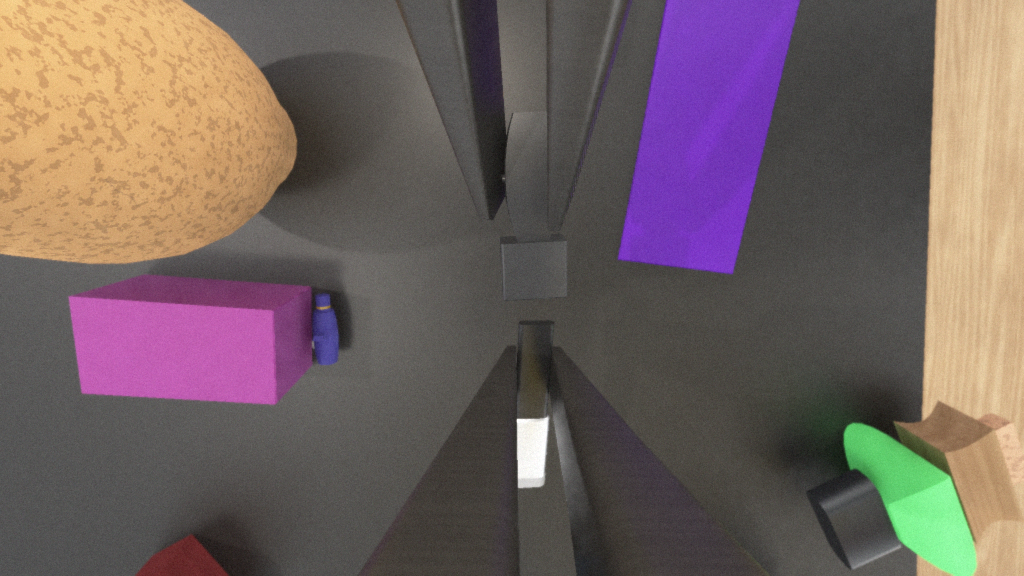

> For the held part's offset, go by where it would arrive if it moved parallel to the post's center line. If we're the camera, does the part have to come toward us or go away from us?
away from us
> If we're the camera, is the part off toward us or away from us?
toward us
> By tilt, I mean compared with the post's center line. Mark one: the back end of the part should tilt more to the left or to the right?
right
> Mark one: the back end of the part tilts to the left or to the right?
left
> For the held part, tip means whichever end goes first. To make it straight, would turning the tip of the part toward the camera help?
No
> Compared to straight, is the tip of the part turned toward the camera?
Yes
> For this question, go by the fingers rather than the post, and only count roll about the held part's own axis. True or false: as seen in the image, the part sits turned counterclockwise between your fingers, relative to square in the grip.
True
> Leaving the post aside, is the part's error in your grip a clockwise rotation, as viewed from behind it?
No
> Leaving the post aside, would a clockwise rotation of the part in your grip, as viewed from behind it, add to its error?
No
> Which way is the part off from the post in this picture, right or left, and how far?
Left, 1 mm
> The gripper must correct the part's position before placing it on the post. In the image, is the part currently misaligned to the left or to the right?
To the left
